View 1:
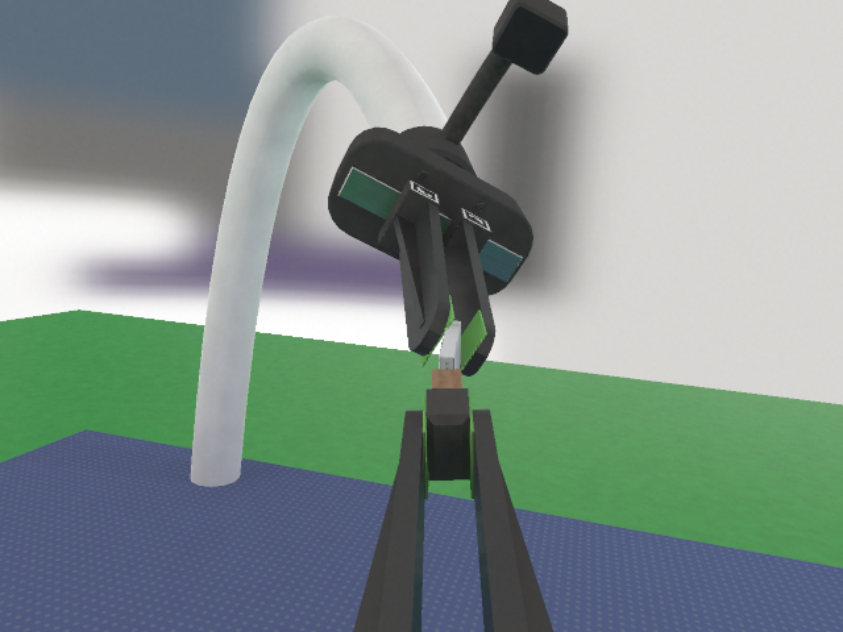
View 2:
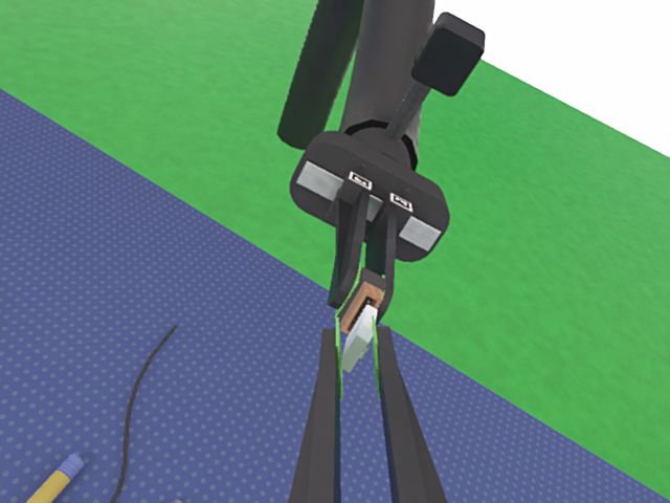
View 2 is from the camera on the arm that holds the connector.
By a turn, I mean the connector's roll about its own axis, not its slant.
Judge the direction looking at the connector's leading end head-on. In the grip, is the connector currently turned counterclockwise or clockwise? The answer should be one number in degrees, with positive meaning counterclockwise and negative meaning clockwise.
32

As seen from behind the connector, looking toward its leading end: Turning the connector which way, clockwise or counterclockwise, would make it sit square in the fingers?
counterclockwise

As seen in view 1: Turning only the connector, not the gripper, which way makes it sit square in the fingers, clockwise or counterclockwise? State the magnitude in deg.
clockwise, 32 degrees
